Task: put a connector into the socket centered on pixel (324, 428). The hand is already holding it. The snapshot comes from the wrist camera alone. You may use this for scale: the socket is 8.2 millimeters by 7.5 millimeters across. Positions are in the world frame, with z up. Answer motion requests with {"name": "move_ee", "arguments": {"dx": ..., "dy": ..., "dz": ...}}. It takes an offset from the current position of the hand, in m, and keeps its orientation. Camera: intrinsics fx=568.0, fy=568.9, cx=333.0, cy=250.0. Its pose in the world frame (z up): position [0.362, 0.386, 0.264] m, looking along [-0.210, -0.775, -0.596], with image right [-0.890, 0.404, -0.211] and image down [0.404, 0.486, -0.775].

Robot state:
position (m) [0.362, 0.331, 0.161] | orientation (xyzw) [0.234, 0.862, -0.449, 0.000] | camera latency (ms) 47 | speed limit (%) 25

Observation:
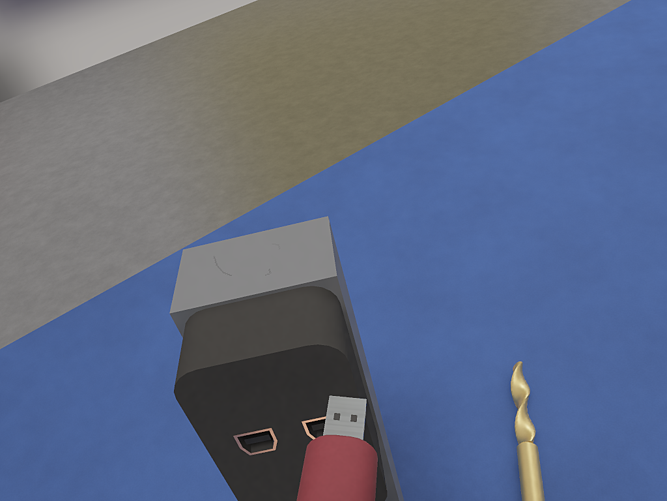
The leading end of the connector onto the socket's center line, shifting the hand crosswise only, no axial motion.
{"name": "move_ee", "arguments": {"dx": 0.008, "dy": -0.003, "dz": -0.017}}
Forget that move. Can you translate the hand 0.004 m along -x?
{"name": "move_ee", "arguments": {"dx": -0.004, "dy": 0.000, "dz": 0.000}}
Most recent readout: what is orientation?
[0.234, 0.862, -0.449, 0.000]
